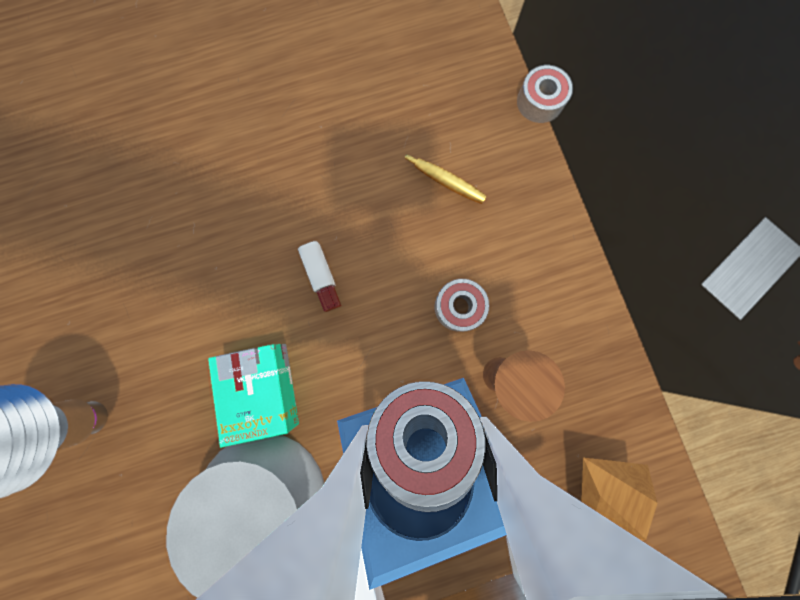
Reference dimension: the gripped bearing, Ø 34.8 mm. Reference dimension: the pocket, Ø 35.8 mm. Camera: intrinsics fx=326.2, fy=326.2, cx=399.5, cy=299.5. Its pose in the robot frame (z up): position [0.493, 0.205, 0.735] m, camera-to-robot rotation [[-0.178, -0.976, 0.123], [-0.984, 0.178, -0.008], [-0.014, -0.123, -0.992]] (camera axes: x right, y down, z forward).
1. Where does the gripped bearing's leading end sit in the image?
(426, 449)
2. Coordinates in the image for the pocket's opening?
(418, 472)
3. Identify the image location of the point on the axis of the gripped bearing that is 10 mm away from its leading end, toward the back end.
(425, 441)
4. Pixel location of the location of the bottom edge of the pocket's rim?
(420, 538)
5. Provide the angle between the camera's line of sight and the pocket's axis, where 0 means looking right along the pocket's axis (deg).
9°
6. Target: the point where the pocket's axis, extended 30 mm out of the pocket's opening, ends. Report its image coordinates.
(413, 452)
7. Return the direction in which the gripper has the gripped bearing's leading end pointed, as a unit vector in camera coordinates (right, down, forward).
[0.08, 0.61, 0.79]
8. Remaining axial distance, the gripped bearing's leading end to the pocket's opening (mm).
Hard to tell from nearly end-on: roughly 4 to 17 mm. A look from the side would help.
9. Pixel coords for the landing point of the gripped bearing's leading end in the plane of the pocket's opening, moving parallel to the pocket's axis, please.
(426, 453)
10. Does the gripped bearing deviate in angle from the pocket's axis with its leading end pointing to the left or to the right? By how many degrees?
0°
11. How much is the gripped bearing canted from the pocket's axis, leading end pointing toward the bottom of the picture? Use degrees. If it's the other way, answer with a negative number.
1
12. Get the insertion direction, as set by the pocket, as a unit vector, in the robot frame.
[-0.49, 0.02, -0.87]
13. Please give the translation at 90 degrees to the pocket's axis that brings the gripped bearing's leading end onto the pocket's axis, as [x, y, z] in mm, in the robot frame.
[-4.5, 3.9, 2.7]
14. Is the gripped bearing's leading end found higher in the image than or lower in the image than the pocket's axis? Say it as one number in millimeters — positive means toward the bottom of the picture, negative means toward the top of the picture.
-5.8
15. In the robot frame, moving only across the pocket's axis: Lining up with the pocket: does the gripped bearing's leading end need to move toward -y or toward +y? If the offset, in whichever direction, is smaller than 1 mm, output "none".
+y
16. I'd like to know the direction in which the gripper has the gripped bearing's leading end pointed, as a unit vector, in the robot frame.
[-0.51, 0.02, -0.86]
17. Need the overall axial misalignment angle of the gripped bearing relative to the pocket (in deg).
1°
